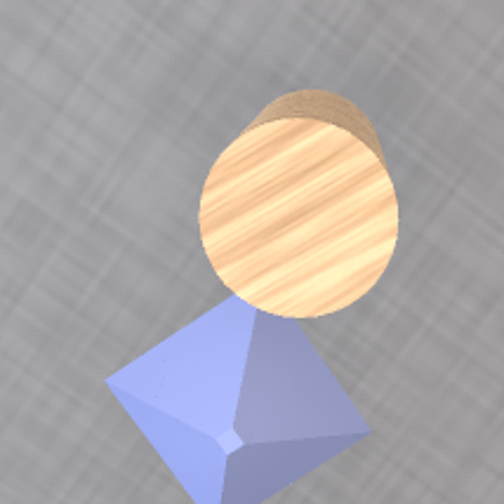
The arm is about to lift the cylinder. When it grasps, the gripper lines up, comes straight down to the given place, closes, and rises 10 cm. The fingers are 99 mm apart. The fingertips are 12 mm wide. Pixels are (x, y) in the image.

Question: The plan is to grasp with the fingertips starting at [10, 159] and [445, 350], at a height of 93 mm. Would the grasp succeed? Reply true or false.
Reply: false
